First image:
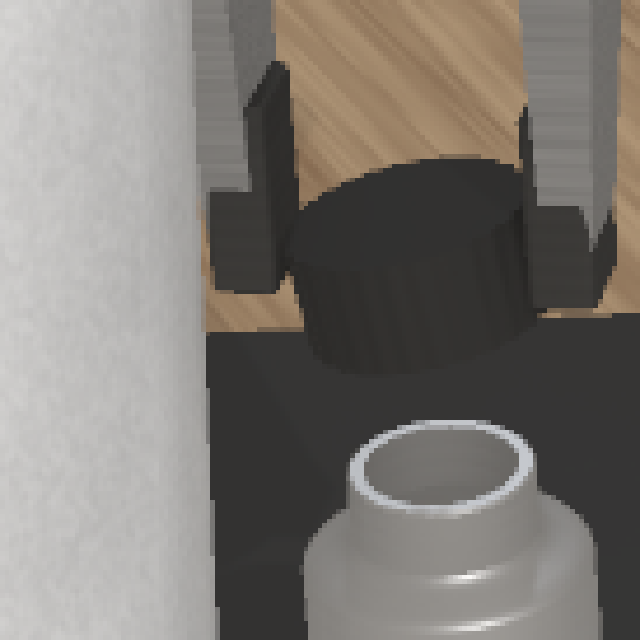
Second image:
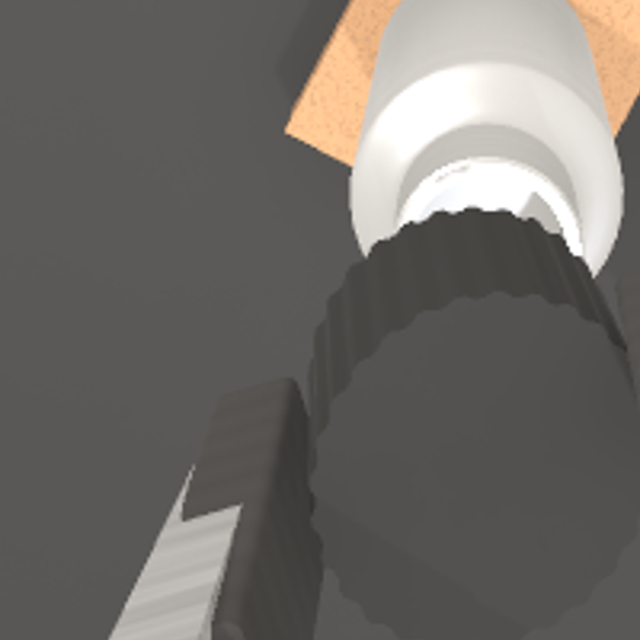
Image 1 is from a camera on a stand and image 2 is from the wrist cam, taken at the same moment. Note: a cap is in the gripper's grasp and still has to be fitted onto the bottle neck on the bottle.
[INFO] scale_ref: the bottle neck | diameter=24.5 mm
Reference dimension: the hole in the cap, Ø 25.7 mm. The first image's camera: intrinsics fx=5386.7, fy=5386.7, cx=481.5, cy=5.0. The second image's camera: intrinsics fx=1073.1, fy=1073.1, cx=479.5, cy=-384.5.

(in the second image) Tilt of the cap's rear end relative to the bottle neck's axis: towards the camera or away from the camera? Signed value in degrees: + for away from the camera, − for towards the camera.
-2

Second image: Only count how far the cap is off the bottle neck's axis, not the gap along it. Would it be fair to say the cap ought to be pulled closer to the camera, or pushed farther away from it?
pushed

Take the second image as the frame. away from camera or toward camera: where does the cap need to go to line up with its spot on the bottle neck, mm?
away from camera, 3.9 mm

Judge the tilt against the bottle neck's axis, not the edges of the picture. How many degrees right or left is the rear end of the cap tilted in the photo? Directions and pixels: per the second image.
9° right.
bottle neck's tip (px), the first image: (441, 465)
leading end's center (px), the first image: (431, 316)
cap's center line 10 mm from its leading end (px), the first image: (413, 245)
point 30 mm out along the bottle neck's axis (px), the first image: (424, 258)
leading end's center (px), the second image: (463, 361)
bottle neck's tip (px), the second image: (487, 255)
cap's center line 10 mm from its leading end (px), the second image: (479, 432)
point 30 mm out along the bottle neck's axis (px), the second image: (491, 441)
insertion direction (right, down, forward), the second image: [0.00, -0.01, 1.00]
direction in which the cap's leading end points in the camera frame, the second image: [-0.17, 0.02, 0.99]
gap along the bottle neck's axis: 24.4 mm
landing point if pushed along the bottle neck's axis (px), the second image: (465, 224)
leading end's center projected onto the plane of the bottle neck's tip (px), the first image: (445, 484)
